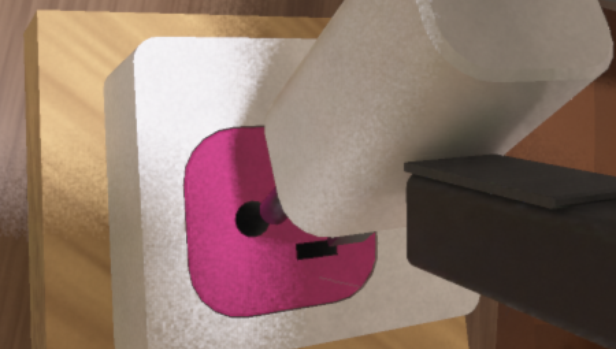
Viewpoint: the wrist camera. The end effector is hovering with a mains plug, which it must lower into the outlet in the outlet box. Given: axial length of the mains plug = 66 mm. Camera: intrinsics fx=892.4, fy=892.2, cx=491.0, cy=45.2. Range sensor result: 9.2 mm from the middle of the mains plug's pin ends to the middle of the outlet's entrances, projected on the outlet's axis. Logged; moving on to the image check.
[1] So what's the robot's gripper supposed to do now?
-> Swing the mains plug's back end 17° down in the image, pivoting on its tip. Then slide it straight in.

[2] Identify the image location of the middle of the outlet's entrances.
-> x=285, y=215

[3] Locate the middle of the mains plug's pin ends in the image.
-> x=307, y=207

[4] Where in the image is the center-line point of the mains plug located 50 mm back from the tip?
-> x=448, y=56

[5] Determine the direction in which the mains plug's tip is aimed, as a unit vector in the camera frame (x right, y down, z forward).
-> [-0.50, 0.51, 0.70]

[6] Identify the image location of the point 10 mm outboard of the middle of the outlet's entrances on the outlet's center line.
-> x=308, y=210

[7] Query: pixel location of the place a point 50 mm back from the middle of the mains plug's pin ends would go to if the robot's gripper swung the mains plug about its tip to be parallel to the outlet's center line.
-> x=471, y=171

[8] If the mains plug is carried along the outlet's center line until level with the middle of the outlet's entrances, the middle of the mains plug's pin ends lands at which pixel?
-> x=286, y=212
